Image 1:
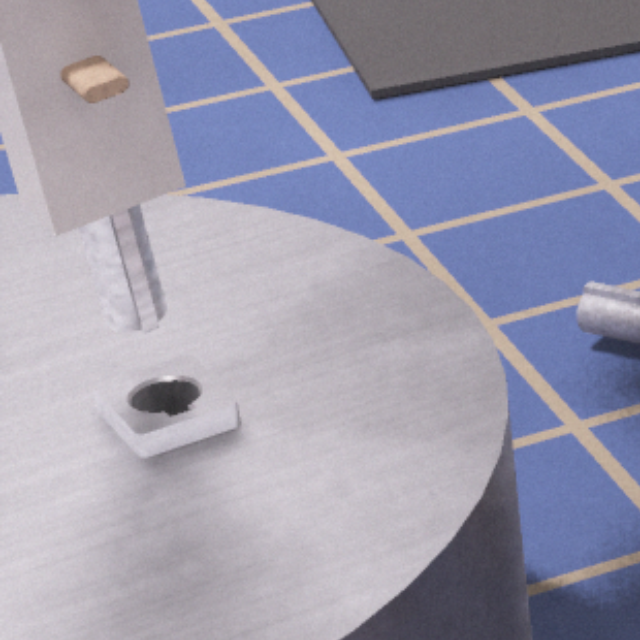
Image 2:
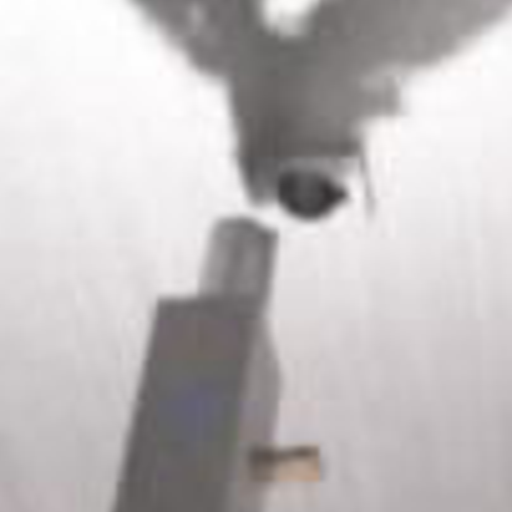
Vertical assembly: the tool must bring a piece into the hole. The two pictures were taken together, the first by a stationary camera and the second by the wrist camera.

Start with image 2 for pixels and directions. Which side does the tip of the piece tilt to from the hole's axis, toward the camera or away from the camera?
Toward
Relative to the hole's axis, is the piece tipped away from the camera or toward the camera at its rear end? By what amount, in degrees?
Away, 5°
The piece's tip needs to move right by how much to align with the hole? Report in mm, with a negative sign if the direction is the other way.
5
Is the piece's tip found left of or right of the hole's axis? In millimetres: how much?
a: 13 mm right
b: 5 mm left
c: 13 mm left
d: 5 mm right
b
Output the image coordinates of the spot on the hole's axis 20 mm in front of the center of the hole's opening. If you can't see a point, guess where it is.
(274, 375)
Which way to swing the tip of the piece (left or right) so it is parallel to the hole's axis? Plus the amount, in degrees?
Right, 1°
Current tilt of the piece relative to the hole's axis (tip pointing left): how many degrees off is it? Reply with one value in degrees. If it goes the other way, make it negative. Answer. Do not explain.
1
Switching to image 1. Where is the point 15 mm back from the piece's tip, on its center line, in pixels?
(89, 144)
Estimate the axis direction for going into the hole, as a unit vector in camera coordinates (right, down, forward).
[0.04, 0.90, 0.43]
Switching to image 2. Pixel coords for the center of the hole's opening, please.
(305, 196)
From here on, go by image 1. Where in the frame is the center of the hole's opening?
(164, 393)
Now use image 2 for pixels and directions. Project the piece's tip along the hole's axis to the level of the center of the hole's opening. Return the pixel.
(248, 195)
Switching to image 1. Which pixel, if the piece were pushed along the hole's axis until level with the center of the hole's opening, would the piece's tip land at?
(145, 369)
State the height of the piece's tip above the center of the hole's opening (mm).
5 mm
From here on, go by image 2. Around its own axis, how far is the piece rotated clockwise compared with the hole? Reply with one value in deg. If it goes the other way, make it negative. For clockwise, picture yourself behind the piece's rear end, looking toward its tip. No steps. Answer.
0
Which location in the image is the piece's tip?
(240, 233)
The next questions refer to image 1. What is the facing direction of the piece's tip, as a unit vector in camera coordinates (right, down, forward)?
[0.12, 0.87, 0.47]
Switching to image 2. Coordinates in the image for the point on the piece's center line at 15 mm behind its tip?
(213, 383)
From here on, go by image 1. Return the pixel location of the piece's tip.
(136, 316)
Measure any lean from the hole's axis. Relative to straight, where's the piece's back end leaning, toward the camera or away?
It's leaning toward the camera.
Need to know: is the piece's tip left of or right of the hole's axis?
Left
